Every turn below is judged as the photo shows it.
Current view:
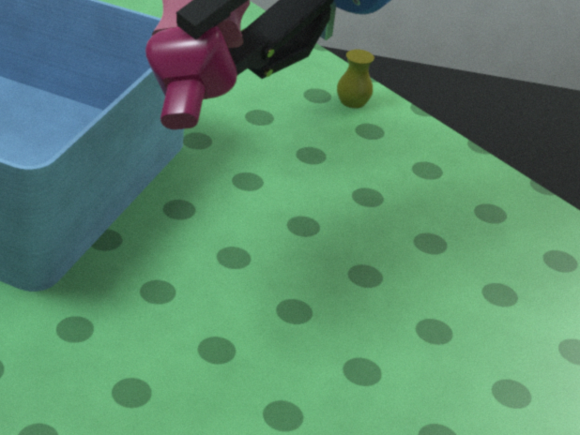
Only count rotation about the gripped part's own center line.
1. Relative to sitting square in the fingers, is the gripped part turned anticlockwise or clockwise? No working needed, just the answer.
Anticlockwise
